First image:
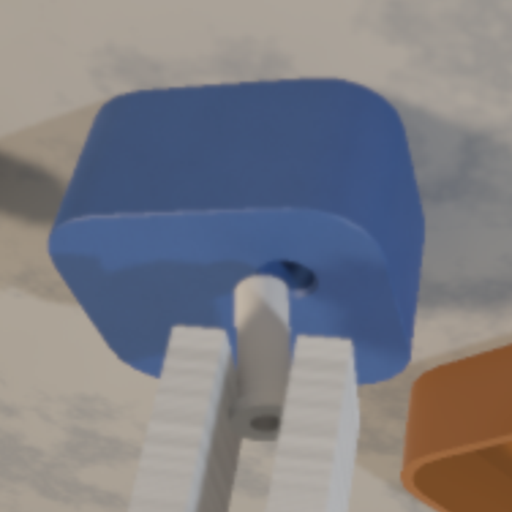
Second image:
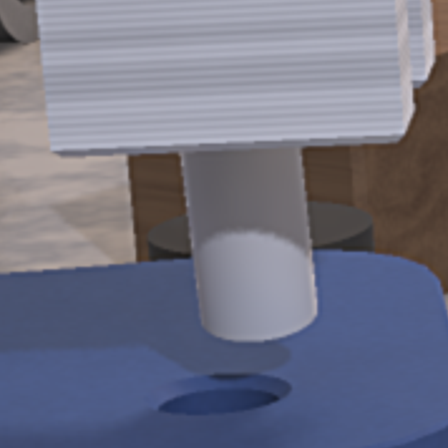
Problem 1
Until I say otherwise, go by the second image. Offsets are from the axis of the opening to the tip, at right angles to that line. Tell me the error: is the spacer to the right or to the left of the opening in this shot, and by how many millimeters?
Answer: To the right, 3.1 millimeters
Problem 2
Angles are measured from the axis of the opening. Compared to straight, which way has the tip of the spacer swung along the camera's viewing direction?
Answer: Away from the camera
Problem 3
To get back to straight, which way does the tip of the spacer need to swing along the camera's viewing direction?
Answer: Toward the camera
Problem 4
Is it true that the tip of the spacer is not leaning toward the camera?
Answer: Yes
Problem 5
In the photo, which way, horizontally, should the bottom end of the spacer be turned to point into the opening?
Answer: Left
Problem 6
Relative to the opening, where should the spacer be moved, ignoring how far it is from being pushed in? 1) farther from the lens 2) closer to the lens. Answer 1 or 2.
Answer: 2
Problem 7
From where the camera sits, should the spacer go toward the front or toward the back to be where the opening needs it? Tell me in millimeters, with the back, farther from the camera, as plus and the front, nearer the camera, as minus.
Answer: -2.4 mm
